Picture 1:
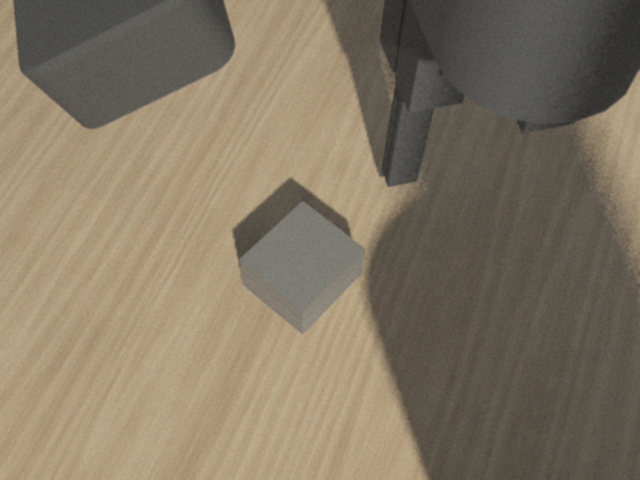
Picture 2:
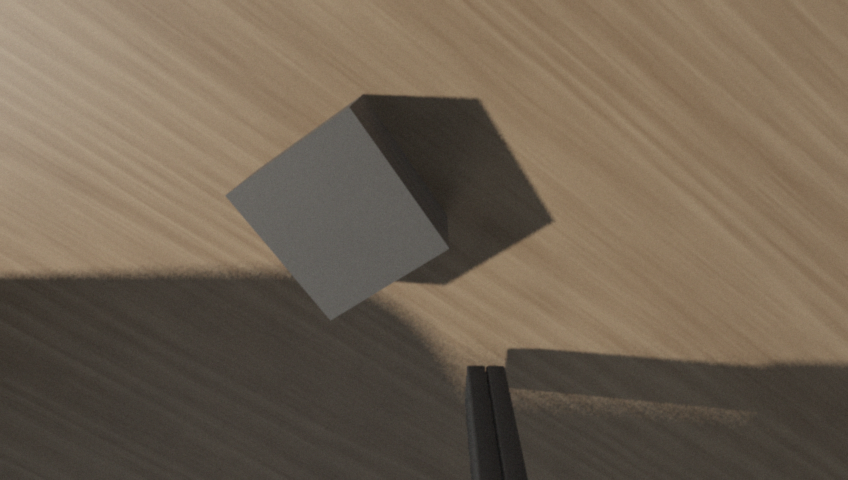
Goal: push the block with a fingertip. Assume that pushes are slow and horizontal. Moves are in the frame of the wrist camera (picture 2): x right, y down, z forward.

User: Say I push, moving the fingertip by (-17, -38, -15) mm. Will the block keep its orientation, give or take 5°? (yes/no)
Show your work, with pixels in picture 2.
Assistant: The push goes from (484, 383) to (409, 219).
In picture 2, it goes mostly up.
The center of mass is at (346, 206).
The push's line passes right of the center of mass.
Pushing up, right of the center of mass, turns it counterclockwise.
Answer: no
